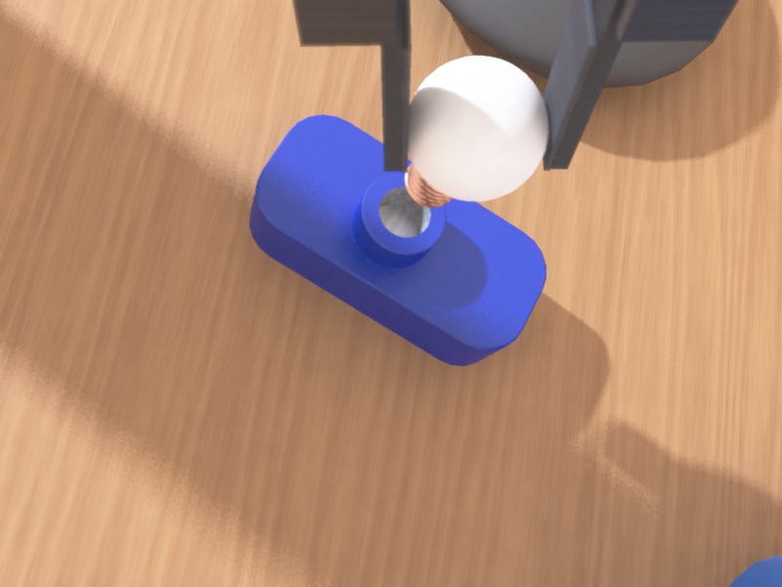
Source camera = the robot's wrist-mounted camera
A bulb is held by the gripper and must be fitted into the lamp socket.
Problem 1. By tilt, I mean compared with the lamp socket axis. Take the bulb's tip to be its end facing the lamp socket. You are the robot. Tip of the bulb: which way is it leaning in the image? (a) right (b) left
b
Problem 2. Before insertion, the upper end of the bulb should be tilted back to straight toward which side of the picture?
Left
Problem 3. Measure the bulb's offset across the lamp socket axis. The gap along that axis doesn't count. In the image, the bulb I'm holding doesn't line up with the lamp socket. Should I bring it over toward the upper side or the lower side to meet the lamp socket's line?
upper
